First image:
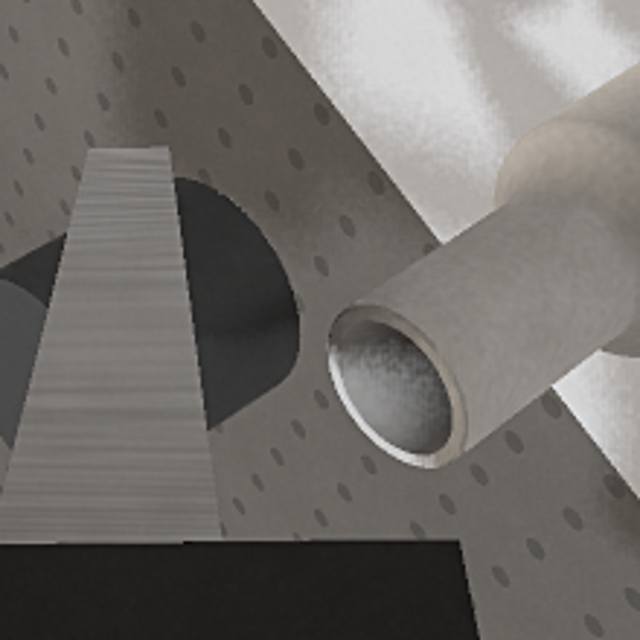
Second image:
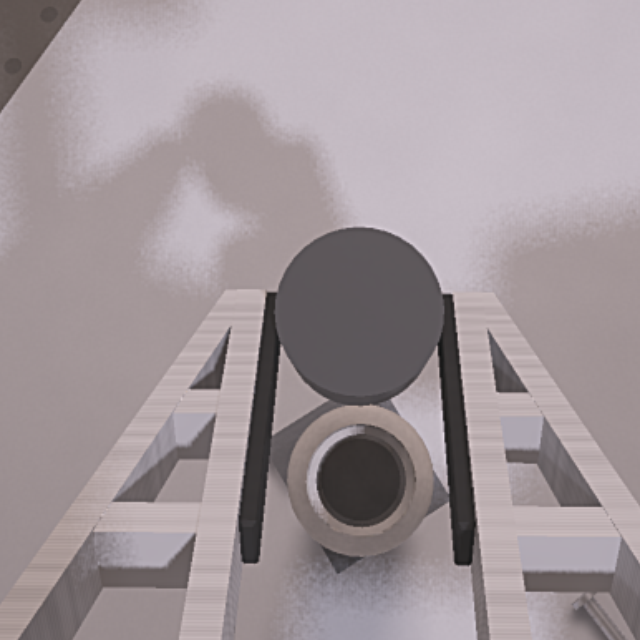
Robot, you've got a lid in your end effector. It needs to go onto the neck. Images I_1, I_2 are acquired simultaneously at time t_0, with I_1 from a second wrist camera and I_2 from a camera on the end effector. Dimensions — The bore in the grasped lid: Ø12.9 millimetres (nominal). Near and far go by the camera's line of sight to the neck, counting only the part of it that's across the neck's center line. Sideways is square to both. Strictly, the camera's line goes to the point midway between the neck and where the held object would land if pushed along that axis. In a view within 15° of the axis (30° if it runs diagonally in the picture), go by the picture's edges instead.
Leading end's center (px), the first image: (217, 282)
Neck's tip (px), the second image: (361, 480)
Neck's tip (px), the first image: (393, 388)
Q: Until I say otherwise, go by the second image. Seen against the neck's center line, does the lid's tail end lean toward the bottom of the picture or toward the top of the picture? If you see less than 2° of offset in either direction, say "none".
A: none
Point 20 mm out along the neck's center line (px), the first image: (174, 543)
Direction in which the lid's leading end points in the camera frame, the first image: [0.74, -0.38, 0.56]
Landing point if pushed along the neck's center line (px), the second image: (359, 330)
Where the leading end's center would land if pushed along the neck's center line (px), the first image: (218, 282)
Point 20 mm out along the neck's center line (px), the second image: (361, 481)
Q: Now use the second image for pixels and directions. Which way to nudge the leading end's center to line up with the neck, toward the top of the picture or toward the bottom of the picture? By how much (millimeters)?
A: 16.4 mm down
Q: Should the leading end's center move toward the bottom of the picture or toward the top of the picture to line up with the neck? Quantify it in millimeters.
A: 16.4 mm down
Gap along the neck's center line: 0.2 mm
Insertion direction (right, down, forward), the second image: [0.00, 0.25, 0.97]
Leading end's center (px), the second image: (359, 330)
